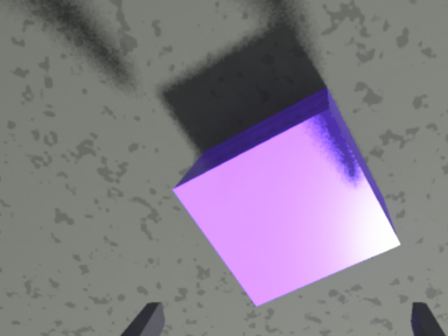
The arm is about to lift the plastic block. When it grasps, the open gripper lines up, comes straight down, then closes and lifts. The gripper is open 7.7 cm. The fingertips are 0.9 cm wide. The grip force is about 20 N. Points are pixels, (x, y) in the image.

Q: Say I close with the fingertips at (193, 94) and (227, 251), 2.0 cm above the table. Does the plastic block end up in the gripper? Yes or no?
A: No
